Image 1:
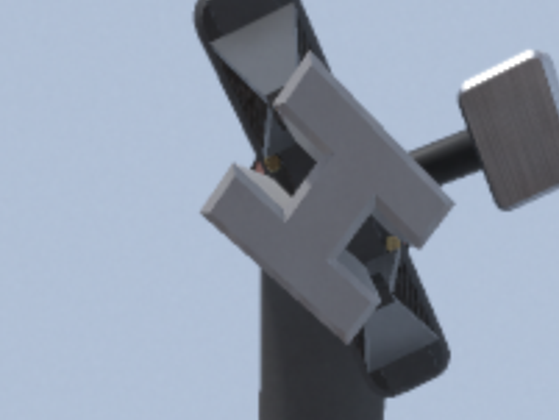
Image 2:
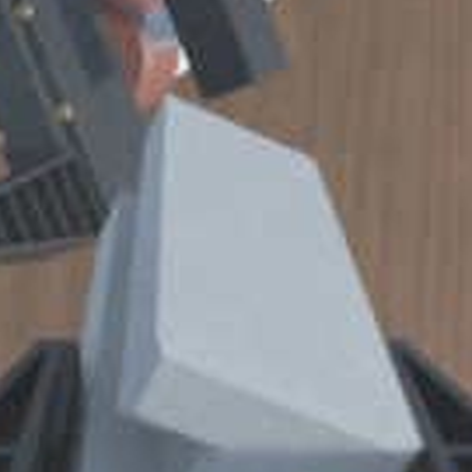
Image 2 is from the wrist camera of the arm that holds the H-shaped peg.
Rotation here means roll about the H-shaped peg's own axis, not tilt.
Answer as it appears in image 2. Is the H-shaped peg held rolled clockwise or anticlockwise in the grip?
Clockwise
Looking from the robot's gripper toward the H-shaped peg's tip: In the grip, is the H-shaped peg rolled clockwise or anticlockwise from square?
Clockwise
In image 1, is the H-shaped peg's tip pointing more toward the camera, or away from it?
Toward
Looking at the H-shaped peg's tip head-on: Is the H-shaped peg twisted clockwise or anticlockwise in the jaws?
Anticlockwise
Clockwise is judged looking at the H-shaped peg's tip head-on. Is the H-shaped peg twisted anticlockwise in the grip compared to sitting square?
Yes
